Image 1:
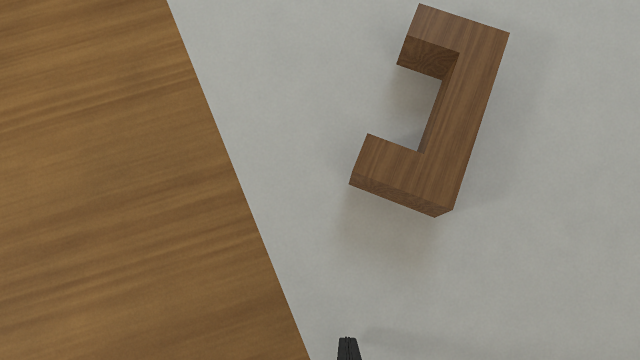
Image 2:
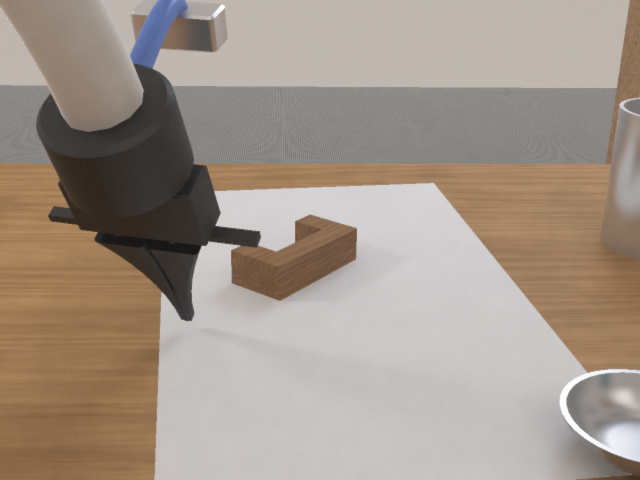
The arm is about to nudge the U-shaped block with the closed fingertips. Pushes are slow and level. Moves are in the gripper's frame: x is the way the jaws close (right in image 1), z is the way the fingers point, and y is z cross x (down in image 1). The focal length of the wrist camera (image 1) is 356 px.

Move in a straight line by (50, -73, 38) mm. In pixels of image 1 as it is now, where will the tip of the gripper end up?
(447, 163)

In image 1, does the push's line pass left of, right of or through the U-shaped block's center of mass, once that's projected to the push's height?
Right of it

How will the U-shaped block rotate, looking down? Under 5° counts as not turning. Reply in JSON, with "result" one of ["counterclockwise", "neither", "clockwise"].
{"result": "counterclockwise"}
